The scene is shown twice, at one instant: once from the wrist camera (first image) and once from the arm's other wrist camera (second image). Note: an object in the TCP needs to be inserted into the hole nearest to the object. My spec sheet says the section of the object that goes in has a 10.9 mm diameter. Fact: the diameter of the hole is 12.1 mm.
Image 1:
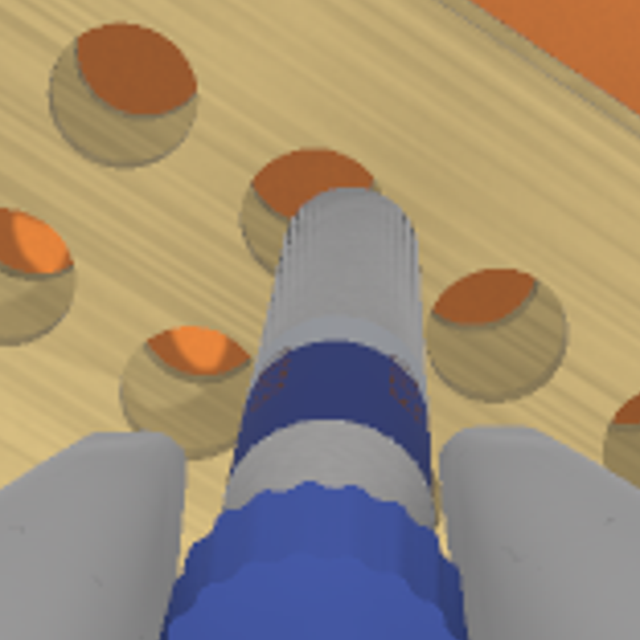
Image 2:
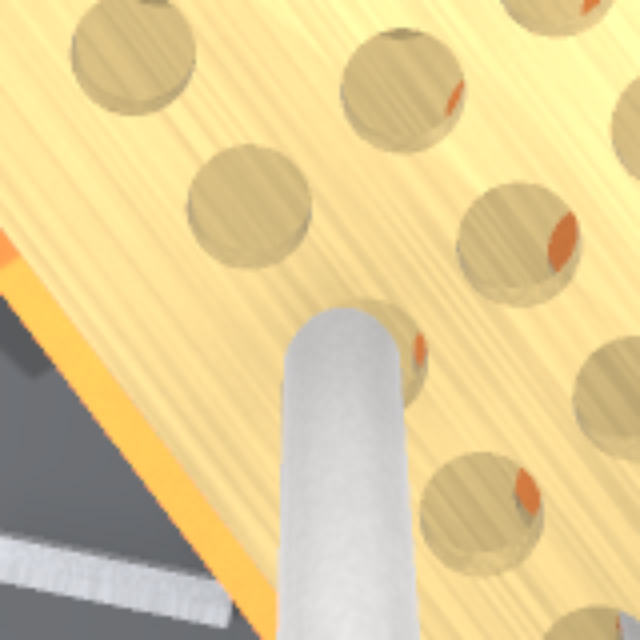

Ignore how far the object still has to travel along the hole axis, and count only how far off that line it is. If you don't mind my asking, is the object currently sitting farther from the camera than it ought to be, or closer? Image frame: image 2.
closer
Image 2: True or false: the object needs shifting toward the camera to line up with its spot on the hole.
False
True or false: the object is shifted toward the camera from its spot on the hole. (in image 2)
True
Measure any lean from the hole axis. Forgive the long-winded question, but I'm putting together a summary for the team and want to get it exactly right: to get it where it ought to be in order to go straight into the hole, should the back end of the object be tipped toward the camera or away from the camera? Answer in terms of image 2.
Toward
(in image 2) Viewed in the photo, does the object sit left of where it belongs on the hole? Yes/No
Yes
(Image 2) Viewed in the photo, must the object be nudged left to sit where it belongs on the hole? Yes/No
No
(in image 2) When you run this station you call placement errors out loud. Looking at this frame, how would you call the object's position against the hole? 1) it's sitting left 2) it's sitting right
1
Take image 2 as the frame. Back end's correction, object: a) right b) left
b
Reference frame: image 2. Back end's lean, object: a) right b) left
a
